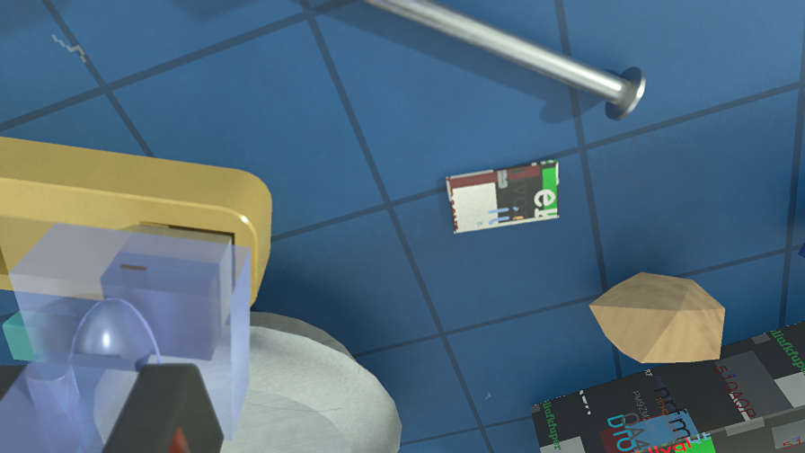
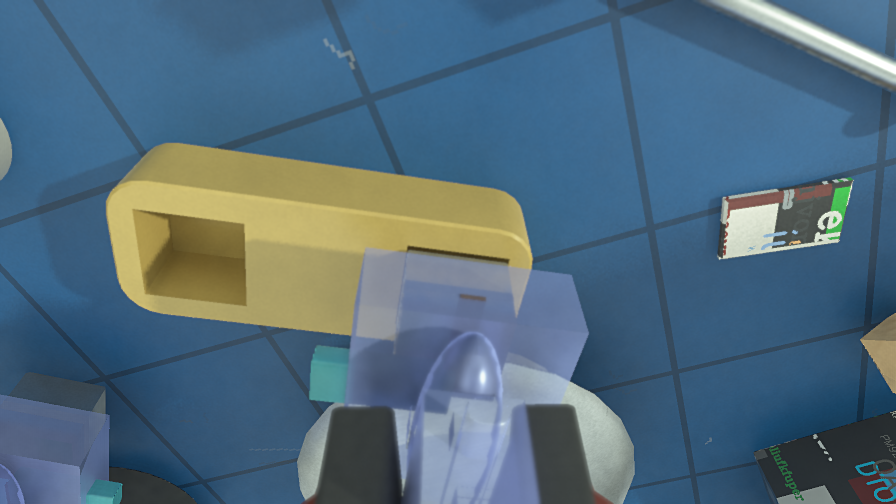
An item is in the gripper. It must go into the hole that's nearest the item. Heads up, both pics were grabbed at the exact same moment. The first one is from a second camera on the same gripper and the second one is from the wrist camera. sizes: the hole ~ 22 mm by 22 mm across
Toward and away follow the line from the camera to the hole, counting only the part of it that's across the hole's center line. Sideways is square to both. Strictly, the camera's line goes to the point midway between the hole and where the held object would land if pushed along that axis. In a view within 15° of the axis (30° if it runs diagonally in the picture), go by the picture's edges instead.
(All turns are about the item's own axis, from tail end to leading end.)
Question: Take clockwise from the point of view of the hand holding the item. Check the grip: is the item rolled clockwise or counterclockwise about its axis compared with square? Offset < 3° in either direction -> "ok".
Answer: Clockwise
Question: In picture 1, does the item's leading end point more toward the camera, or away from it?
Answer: Away
